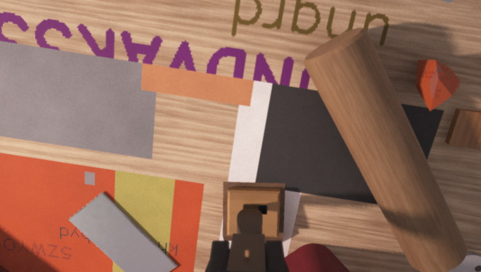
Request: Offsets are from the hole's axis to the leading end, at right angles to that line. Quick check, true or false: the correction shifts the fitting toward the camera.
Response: False
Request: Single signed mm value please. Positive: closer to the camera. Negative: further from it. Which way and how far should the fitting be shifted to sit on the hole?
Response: -0.9
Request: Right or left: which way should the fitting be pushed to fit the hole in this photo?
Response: It should be pushed to the right.
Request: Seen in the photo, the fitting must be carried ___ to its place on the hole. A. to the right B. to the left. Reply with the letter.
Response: A
